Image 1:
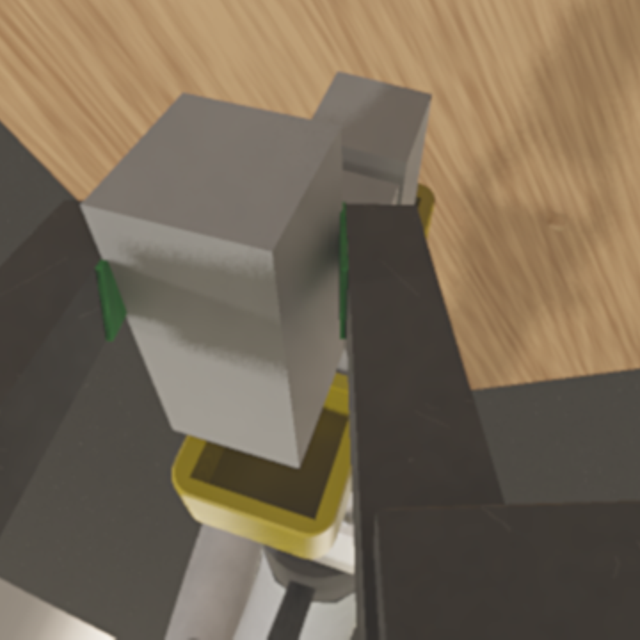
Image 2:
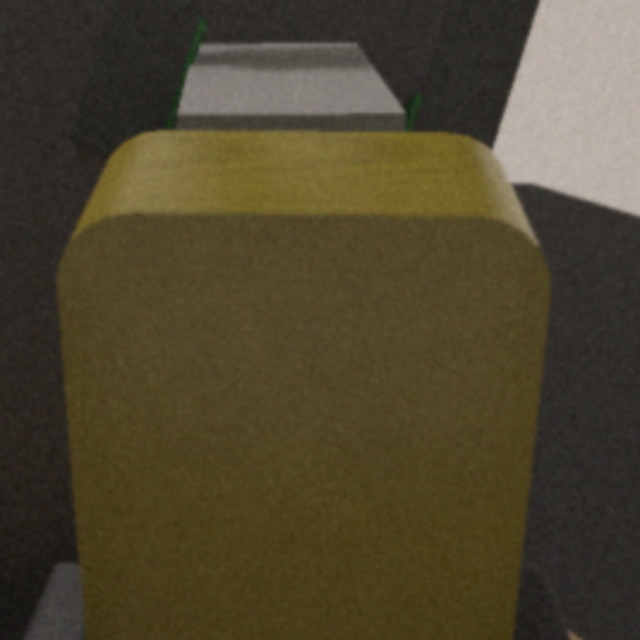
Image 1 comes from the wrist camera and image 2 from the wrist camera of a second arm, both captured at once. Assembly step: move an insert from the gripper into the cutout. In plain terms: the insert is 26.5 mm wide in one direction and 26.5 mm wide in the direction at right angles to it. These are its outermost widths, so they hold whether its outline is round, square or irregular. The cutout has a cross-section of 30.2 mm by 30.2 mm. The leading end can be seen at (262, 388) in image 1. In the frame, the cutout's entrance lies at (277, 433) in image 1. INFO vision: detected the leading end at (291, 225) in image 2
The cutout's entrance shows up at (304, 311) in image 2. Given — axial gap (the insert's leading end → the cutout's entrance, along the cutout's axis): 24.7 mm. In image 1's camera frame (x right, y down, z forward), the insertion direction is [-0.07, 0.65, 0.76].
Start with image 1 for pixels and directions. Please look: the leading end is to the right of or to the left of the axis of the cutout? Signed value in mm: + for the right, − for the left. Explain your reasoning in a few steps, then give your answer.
Leading end at (262, 388), cutout at (277, 433)
Gap along the axis ≈ 24.7 mm
Pushed straight in, it lands at (270, 431)
Its miss has a component of 6.1 px to the left
Scale that way ≈ 4.33 px/mm
Offset = 6.1 / 4.33 = 1.4 mm
Answer: -1.4
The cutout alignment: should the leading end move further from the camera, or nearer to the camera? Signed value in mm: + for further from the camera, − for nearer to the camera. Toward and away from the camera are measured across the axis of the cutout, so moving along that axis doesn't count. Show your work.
Image 1: leading end at (262, 388), cutout at (277, 433)
Image 2: leading end at (291, 225), cutout at (304, 311)
Let g be the gap along the axis, d the offset away from image 1's camera, and s the offset to the right in image 1
s ≈ -1.4 mm
In image 1 it looks 9.3 mm out along the axis: 0.34 g + 0.94 d + 0.01 s = 9.3
In image 2 it looks 10.2 mm out along the axis: 0.42 g - 0.77 d - 0.49 s = 10.2
Solving: g = 24.5 mm, d = 1.0 mm
Answer: -1.0
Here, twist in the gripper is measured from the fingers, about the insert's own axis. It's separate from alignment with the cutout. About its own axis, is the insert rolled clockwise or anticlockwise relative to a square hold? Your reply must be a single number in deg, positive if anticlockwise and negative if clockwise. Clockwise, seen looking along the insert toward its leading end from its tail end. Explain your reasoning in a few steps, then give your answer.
Across its leading end, its midline runs from (204, 371) to (322, 405)
Square in the fingers, that would run from (198, 390) to (326, 386)
So it's rolled about 19° clockwise
Answer: -19
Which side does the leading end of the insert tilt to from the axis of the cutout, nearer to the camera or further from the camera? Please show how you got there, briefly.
If it were straight, the insert would be seen about 24° from end-on
It's seen about 30° from end-on
Its tail end leans 30 - 24 = 6° further from the camera, so its leading end points nearer to the camera
Answer: Nearer
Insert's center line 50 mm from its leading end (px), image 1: (232, 223)
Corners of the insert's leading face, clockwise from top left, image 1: (232, 321), (343, 351), (299, 468), (173, 429)
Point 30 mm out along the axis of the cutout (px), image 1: (268, 380)
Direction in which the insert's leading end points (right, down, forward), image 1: [-0.04, 0.72, 0.69]
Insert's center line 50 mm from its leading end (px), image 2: (277, 140)
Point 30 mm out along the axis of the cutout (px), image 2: (305, 209)
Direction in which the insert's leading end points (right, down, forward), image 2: [0.01, 0.36, -0.93]
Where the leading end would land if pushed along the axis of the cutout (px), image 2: (287, 311)
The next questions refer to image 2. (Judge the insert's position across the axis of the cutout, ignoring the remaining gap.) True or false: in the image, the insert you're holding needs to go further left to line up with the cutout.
False
